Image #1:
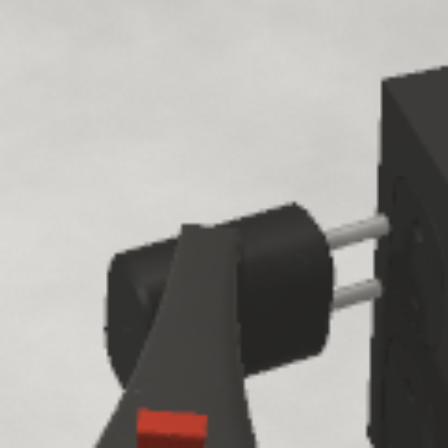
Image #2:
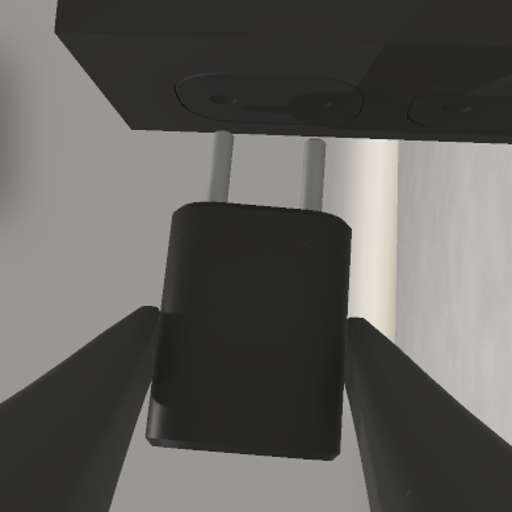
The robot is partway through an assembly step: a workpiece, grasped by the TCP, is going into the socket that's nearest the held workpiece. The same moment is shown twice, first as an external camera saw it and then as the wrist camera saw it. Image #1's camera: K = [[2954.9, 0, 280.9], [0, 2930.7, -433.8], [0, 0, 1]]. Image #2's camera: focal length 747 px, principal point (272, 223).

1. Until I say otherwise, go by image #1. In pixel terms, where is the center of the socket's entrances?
(416, 263)
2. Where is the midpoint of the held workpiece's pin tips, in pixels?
(382, 255)
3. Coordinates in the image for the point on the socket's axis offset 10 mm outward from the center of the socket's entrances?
(374, 273)
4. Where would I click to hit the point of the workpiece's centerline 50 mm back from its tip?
(178, 317)
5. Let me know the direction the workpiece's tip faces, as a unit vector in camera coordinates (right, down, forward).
[0.89, -0.17, 0.42]
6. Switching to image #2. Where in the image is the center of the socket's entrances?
(269, 101)
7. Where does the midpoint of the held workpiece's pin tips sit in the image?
(269, 137)
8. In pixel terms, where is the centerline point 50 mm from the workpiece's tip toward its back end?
(248, 384)
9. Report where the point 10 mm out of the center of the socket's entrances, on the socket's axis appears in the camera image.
(267, 149)
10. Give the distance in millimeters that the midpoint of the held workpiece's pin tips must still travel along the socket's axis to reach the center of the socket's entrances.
6.0 mm
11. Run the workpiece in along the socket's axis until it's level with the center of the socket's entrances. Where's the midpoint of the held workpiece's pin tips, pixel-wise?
(271, 109)
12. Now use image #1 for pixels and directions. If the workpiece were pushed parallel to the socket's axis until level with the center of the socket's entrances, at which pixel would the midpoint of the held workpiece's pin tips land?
(407, 249)
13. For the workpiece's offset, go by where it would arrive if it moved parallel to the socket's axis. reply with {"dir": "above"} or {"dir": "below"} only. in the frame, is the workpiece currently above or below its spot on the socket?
{"dir": "above"}
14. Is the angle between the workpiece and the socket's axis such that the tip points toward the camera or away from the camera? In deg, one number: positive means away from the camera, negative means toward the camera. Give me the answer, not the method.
+6
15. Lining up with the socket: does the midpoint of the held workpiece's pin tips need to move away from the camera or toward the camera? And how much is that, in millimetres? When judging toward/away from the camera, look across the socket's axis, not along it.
toward, 3.7 mm
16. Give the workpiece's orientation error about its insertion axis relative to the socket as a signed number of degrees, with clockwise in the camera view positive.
4°
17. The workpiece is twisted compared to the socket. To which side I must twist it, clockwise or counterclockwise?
Counterclockwise
